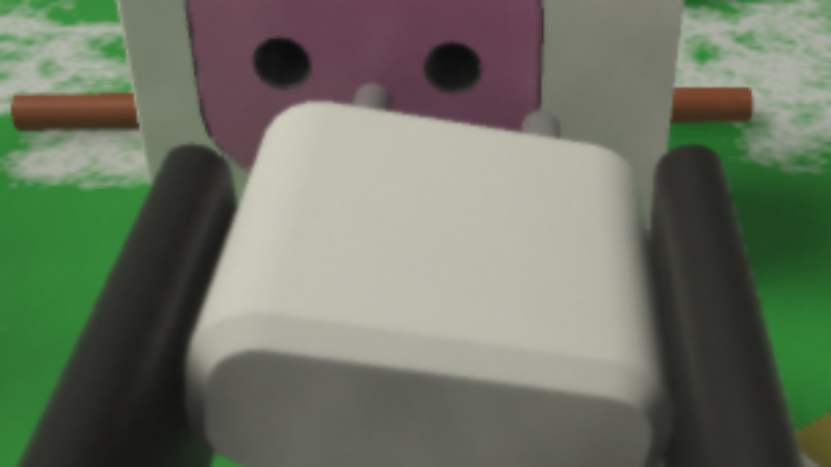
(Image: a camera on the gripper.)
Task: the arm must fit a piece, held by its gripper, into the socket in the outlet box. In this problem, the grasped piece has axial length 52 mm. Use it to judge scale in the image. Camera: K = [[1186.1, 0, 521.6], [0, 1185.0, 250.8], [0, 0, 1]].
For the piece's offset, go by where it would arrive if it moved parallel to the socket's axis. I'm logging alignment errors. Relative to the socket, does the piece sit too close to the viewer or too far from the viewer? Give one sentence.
It sits too far from the viewer.

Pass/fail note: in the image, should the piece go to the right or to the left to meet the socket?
To the left

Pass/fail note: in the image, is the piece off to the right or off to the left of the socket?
Off to the right

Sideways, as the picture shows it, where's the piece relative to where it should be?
Too far right

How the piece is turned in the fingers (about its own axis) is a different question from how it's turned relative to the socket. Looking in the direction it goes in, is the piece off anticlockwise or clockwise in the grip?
clockwise

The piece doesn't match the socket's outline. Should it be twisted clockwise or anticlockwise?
anticlockwise
